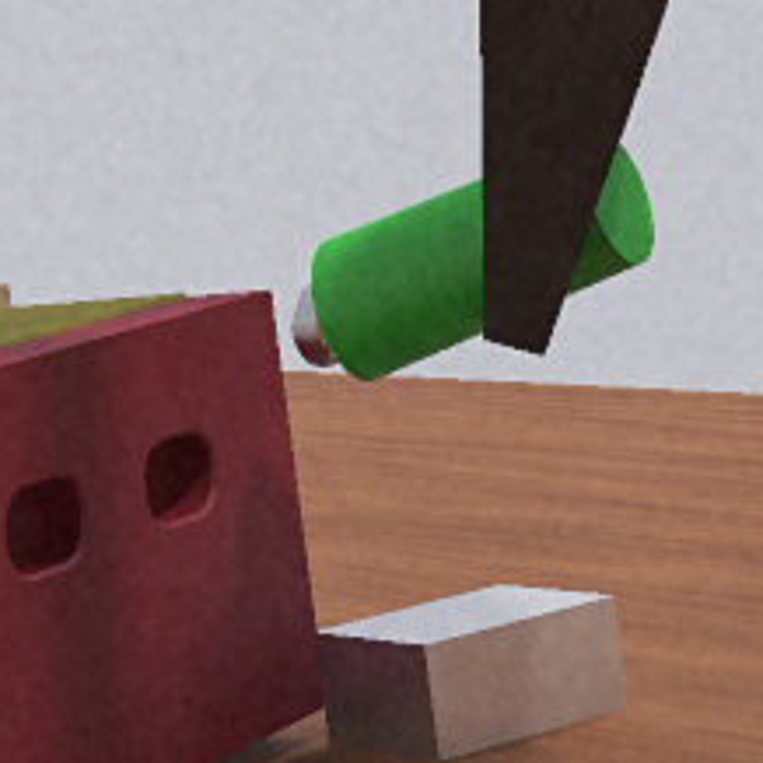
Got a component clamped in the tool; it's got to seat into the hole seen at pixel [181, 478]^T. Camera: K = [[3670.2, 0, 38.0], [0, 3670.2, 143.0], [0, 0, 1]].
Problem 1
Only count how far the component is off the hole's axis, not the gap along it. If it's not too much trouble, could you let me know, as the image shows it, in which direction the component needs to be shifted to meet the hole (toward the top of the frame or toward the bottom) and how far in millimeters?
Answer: Toward the bottom of the frame, 17.0 mm

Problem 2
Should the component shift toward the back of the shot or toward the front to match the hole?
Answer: Toward the front

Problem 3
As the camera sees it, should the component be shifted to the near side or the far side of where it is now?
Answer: the near side

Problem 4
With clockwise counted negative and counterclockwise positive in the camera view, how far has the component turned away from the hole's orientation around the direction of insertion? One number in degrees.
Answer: +29.6°

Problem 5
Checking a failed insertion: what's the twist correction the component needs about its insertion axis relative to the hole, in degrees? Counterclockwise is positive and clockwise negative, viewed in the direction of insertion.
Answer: -29.6°

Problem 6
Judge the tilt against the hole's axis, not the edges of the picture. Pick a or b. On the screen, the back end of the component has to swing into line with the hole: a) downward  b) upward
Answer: a

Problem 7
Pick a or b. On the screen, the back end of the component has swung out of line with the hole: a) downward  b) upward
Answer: b

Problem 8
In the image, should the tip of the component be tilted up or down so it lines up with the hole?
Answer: up
